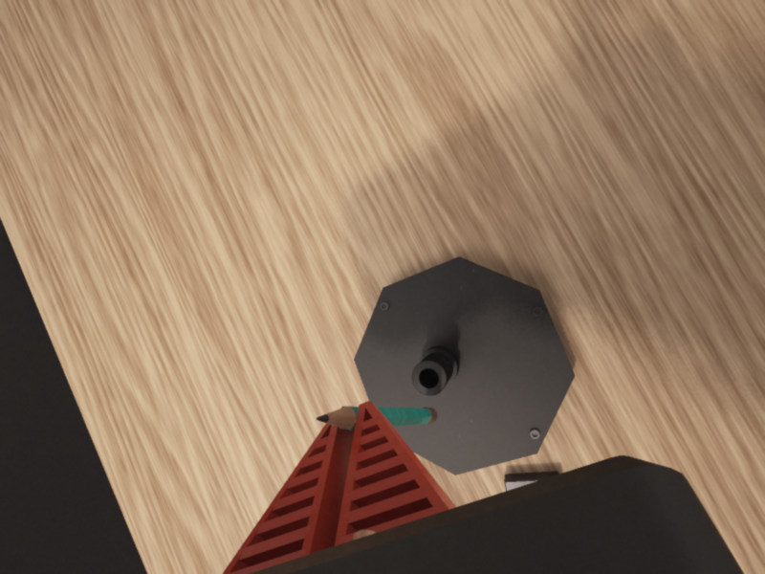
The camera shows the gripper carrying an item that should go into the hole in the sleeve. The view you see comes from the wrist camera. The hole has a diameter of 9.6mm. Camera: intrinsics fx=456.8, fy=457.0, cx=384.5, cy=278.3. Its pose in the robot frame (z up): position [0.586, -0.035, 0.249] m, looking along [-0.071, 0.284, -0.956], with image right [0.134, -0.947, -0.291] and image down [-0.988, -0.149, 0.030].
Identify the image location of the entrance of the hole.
[428, 378]

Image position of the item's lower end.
[430, 415]

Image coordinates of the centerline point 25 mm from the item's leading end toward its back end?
[413, 415]

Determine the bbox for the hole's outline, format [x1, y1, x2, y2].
[418, 368, 438, 388]

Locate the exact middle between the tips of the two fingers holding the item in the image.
[359, 417]

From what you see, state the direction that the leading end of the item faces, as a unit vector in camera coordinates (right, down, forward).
[0.36, 0.26, 0.90]

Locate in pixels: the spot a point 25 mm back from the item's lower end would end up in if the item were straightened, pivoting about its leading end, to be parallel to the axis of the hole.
[418, 435]

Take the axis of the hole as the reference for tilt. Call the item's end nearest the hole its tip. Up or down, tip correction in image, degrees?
Up 17°

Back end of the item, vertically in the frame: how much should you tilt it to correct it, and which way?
17°, down

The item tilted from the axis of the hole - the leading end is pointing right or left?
Right

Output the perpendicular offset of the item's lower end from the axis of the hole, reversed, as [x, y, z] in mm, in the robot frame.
[14.7, 4.3, 0.0]

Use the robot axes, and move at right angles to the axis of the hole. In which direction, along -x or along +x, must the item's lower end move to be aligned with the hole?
+x

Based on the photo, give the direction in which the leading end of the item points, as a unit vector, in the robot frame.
[-0.27, -0.13, -0.95]

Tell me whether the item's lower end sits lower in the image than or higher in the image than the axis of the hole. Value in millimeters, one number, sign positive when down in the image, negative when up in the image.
15

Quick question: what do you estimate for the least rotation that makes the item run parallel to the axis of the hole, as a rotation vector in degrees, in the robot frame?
[7, -16, 0]

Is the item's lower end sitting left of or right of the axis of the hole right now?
Right

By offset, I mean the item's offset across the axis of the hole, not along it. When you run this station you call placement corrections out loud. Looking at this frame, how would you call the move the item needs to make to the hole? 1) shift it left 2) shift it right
1

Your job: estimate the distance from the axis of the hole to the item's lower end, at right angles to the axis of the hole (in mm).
15
